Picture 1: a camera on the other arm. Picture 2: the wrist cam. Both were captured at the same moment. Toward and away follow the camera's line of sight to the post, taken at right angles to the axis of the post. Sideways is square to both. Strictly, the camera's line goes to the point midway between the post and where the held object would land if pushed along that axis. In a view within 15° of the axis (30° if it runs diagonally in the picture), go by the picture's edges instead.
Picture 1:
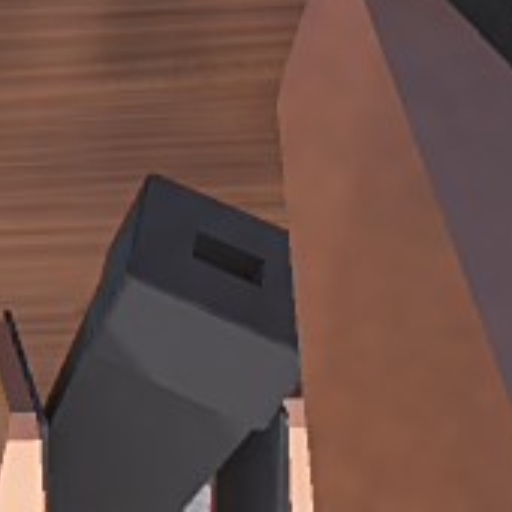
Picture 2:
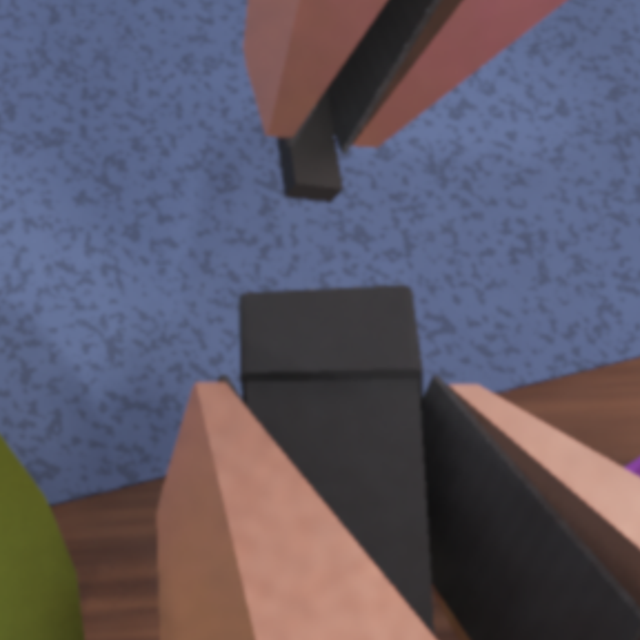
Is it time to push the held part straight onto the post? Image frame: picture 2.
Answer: No. Swing the held part's back end 2.8 degrees right and 11.2 degrees farther from the camera, pivoting on its leading end. Twist it 26.5 degrees clockwise, as seen from its back end. Move the held part 0.8 mm right and 3.4 mm farther from the camera. Then guide it straight on.

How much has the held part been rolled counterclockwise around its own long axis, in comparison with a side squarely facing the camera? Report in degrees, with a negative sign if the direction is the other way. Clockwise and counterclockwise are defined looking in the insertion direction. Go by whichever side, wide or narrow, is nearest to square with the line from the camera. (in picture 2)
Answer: -0.3

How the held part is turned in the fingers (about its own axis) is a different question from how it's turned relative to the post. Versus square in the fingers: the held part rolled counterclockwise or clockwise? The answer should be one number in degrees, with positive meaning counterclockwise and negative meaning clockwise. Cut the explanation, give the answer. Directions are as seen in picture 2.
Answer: 24.3

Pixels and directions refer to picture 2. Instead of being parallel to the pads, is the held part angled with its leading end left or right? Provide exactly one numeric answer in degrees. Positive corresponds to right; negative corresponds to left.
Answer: 15.2

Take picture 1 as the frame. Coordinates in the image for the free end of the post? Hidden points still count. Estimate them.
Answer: (322, 103)

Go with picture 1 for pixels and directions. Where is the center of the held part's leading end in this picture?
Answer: (228, 258)

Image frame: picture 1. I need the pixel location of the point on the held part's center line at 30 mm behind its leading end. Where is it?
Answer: (112, 449)

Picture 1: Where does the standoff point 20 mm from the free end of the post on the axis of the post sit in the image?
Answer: (246, 232)

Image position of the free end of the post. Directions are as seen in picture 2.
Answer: (313, 193)

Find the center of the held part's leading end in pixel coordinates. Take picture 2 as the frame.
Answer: (325, 327)

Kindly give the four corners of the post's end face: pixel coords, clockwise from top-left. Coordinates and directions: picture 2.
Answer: (295, 183), (343, 189), (331, 202), (284, 197)

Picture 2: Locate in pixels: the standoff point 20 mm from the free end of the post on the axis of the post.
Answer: (335, 342)

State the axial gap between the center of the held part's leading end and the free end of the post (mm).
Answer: 19.8 mm

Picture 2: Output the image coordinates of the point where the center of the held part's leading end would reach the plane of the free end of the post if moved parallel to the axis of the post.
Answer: (303, 178)

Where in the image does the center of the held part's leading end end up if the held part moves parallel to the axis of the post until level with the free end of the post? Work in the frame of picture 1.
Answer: (303, 131)

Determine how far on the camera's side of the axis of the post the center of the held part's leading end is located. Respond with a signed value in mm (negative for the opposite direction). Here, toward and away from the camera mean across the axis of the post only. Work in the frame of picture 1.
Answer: 3.5

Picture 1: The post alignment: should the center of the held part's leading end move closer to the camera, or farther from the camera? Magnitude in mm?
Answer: Farther, 3.5 mm
